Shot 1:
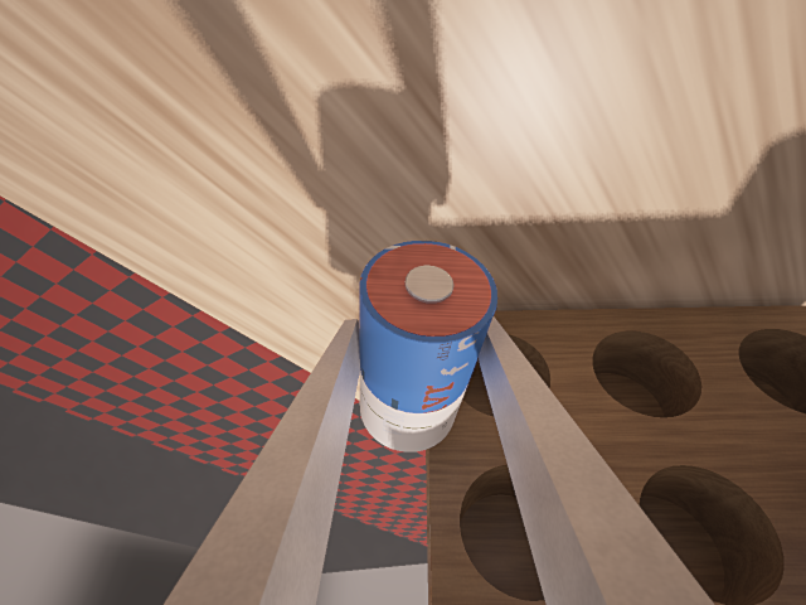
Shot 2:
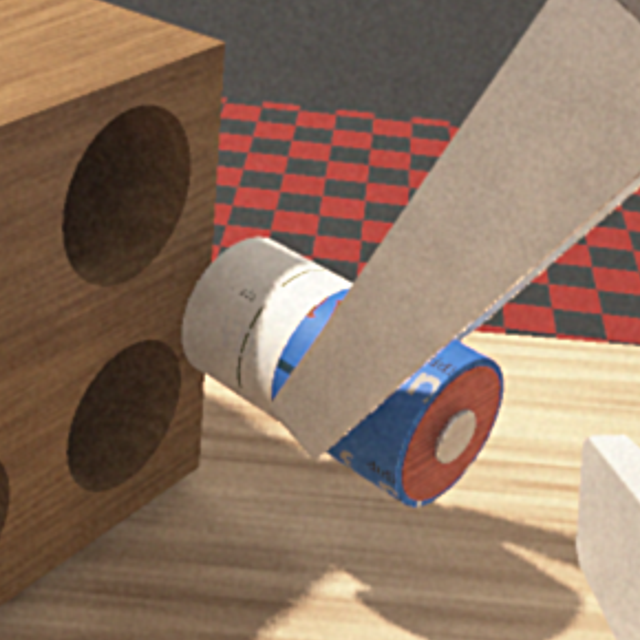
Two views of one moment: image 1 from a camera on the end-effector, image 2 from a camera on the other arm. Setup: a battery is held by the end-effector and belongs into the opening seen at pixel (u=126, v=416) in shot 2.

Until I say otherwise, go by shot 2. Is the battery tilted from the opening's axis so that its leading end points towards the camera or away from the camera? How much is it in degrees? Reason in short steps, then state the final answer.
If it were straight, the battery would be seen about 59° from end-on
It's seen about 54° from end-on
Its rear end leans 59 - 54 = 5° towards the camera, so its leading end points away from the camera
So: 5° away

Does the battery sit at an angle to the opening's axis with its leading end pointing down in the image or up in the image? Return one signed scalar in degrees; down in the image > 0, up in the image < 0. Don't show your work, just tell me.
-5

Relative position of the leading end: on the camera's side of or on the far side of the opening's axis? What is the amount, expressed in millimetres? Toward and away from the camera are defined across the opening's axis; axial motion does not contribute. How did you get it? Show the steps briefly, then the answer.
Shot 2: leading end at (235, 305), opening at (126, 416)
Shot 1: leading end at (407, 405), opening at (499, 372)
Let g be the gap along the axis, d the offset away from shot 2's camera, and s the offset downward in shot 2
s ≈ -32.4 mm
In shot 2 it looks 9.1 mm out along the axis: 0.84 g + 0.54 d + 0.04 s = 9.1
In shot 1 it looks -27.5 mm across the axis (right is positive): -0.92 d + 0.39 s = -27.5
Solving: g = 2.0 mm, d = 16.2 mm
So: 16.2 mm to the far side
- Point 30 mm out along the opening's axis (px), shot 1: (511, 321)
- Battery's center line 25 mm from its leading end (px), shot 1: (414, 366)
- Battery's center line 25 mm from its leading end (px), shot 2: (317, 354)
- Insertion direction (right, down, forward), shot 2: [-0.76, -0.41, 0.50]
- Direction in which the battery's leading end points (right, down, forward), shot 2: [-0.67, -0.46, 0.58]
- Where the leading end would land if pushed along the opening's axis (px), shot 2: (228, 302)
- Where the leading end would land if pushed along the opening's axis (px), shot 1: (407, 408)

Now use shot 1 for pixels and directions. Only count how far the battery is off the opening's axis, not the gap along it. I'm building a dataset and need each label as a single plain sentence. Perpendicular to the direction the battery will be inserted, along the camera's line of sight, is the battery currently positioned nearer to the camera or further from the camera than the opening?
It is positioned nearer to the camera.

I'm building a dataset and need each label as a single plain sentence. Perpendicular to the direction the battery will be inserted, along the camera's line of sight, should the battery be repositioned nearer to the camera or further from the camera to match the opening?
It should be repositioned further from the camera.

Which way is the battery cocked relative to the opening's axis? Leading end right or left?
Left

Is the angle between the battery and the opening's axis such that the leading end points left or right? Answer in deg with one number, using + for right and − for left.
-7
